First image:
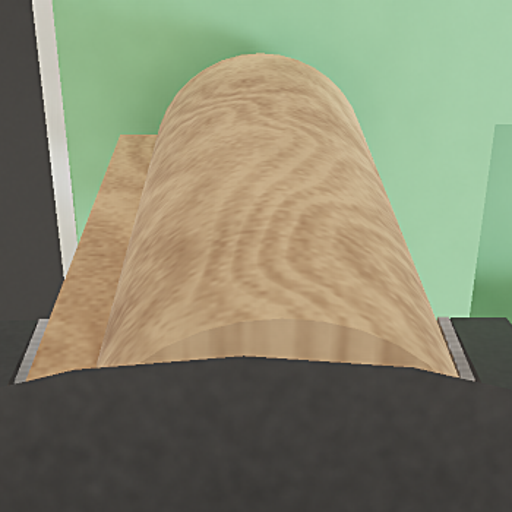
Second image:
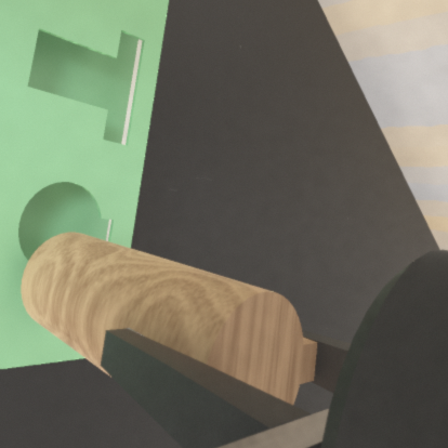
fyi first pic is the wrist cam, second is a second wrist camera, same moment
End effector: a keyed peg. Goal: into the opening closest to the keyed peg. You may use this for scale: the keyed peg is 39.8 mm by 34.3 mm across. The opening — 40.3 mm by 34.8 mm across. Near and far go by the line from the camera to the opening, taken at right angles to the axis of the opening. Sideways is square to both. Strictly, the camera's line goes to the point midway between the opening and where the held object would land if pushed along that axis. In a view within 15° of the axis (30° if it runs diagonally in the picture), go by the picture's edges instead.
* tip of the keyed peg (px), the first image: (259, 160)
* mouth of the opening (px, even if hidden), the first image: (263, 240)
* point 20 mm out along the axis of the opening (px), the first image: (266, 289)
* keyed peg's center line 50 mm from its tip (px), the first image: (267, 297)
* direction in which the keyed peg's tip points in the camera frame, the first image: [0.00, -0.50, 0.86]
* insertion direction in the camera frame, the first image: [0.00, -0.50, 0.86]
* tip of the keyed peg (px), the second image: (66, 279)
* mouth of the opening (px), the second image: (62, 226)
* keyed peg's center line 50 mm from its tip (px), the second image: (150, 320)
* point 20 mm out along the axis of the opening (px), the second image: (88, 234)
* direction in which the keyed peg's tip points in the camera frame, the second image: [-0.64, 0.01, 0.77]
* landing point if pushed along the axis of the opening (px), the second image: (56, 274)
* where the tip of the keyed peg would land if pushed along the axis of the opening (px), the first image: (258, 144)

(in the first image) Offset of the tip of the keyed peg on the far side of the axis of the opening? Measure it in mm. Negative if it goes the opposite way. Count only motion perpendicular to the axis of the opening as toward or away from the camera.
-18

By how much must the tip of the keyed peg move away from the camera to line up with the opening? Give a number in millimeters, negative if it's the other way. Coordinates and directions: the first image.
18

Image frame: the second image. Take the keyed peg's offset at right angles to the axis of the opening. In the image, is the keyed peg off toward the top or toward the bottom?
Bottom

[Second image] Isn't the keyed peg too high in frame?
No
